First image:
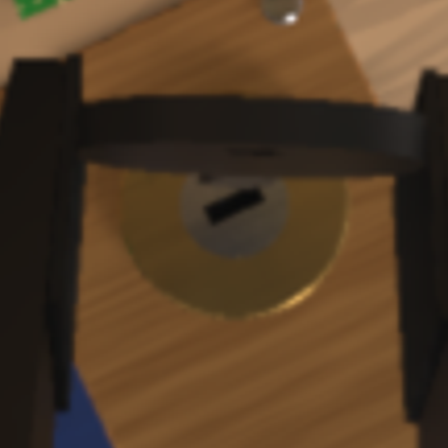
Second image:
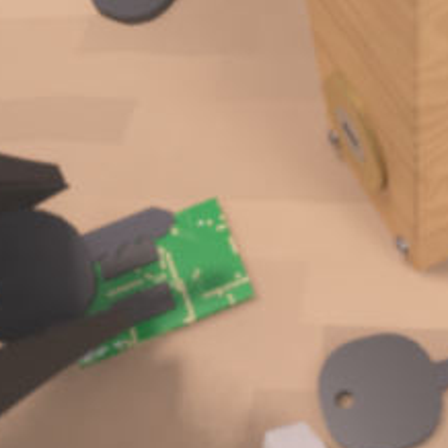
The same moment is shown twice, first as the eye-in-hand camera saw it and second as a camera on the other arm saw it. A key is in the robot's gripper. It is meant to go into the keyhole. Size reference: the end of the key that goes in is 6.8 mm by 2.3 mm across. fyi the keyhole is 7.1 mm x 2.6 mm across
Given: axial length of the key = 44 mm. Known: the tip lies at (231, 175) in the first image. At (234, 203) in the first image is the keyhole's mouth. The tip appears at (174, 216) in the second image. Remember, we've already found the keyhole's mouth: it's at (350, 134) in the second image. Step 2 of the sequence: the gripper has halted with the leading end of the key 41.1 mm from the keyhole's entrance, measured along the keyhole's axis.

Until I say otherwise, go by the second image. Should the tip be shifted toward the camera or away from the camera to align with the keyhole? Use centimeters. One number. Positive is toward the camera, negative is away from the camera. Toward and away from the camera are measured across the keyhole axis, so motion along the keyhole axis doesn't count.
-0.1
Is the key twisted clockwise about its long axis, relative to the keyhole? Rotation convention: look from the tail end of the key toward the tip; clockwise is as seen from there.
yes
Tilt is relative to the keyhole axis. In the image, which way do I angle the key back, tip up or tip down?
Tip up
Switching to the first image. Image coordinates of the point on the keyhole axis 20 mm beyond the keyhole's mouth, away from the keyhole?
(235, 188)
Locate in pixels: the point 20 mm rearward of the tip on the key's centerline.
(242, 155)
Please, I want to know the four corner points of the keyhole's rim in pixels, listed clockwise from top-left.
(202, 207), (256, 181), (266, 200), (211, 226)
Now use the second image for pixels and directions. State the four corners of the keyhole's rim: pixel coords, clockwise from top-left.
(342, 119), (357, 142), (358, 150), (343, 127)
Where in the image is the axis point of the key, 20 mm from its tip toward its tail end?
(79, 254)
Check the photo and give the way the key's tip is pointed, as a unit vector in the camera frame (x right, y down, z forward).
[0.90, -0.40, 0.18]
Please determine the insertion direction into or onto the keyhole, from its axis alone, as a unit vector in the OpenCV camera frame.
[0.89, -0.43, 0.16]
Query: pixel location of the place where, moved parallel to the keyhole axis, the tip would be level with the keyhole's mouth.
(352, 136)
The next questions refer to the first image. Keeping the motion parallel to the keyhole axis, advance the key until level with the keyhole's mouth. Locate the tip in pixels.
(230, 209)
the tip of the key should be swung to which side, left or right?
right
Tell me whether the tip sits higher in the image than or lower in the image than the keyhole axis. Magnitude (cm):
lower, 0.1 cm
